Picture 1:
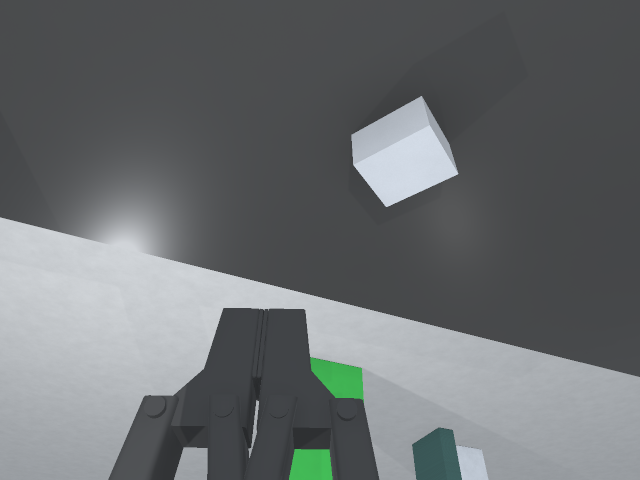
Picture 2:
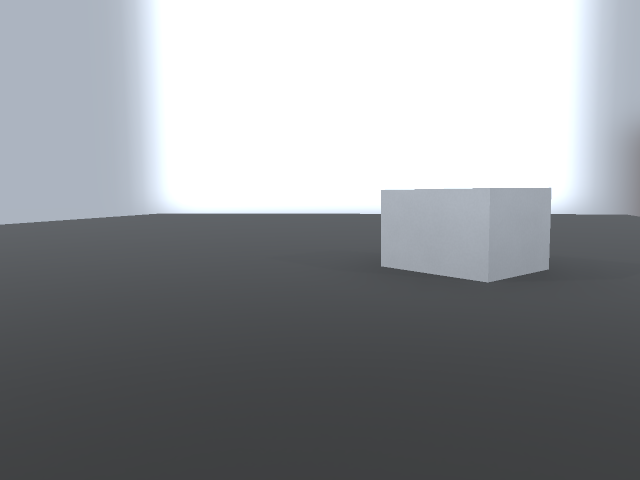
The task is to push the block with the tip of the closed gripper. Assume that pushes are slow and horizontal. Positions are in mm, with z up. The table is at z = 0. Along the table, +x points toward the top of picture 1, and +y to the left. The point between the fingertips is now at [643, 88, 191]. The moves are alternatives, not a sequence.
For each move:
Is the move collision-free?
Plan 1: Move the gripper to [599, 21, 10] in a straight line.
No
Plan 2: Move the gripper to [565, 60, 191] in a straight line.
Yes
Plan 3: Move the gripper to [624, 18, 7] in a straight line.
Yes
